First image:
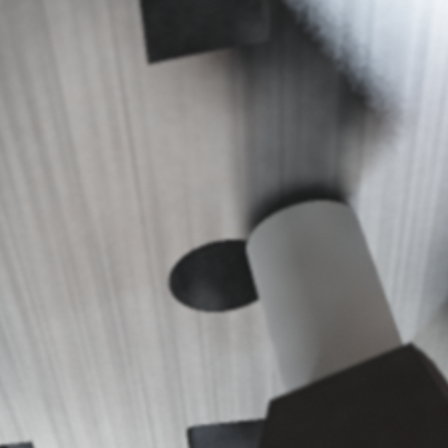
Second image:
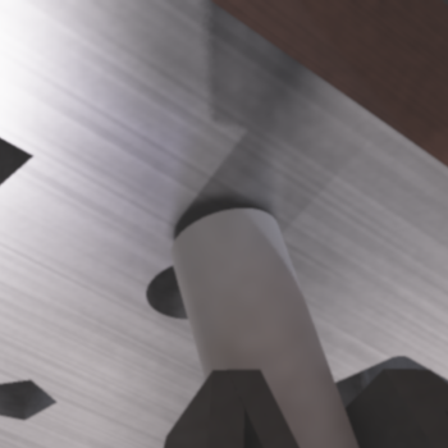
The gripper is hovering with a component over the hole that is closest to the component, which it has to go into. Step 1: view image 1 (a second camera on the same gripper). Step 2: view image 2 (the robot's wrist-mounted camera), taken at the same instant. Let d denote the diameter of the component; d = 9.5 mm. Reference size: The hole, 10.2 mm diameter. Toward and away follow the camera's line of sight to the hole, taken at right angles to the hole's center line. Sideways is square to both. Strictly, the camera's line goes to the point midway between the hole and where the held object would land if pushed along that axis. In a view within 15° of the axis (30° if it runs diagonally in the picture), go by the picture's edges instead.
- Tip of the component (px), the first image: [302, 237]
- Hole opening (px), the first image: [223, 277]
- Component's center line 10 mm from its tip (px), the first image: [331, 330]
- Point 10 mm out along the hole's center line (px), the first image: [237, 360]
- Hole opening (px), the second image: [198, 290]
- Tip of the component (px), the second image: [223, 242]
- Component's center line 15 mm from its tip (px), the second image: [267, 379]
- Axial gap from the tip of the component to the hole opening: 0.8 mm
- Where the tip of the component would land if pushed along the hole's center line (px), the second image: [222, 236]
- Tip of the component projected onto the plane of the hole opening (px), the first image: [301, 231]

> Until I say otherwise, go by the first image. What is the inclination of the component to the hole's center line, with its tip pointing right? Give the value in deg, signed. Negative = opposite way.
-3

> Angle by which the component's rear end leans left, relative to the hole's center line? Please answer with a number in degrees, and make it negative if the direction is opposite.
-3

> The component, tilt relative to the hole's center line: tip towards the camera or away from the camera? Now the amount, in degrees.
Towards, 7°

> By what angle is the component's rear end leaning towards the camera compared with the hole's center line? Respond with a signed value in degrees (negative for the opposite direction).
-7

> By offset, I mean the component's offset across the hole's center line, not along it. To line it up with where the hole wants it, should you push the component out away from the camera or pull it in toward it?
Push out
